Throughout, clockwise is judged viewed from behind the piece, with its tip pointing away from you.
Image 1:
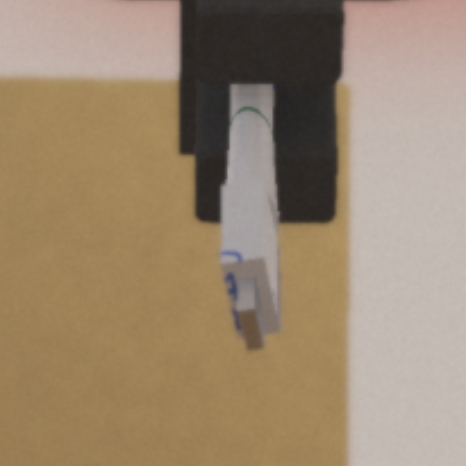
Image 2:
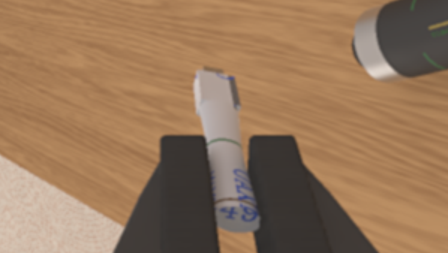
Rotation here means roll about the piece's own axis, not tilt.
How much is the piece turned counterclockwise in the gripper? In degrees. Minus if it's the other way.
-12
